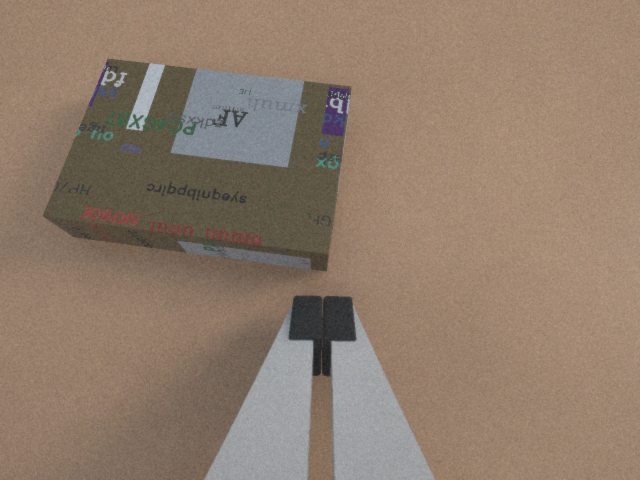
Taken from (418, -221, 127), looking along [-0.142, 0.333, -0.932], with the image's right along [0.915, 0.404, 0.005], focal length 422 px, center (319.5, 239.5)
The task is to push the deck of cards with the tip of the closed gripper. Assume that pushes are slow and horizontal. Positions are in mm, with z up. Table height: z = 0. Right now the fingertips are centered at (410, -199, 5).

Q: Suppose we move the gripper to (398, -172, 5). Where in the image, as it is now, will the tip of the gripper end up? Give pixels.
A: (321, 222)

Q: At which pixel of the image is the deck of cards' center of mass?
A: (213, 161)

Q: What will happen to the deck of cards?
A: It slides, and turns counterclockwise by about 15° (seen from above).

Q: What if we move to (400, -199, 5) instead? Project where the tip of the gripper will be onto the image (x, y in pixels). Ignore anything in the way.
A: (292, 300)

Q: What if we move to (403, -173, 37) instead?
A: (340, 179)

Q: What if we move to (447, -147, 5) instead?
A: (496, 213)

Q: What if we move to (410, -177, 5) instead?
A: (351, 252)

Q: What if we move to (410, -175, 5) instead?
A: (352, 245)
